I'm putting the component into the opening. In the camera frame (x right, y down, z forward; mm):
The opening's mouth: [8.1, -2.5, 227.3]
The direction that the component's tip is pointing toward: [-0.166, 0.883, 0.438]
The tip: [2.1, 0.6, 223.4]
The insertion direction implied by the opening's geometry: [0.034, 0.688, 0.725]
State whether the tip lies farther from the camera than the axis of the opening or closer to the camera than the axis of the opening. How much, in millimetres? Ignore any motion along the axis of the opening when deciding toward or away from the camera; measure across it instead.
Closer, 5 mm
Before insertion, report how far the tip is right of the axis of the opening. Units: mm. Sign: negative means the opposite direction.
-6
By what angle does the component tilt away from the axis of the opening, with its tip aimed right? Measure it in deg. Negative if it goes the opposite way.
-11
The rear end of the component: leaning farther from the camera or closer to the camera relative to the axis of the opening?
Farther
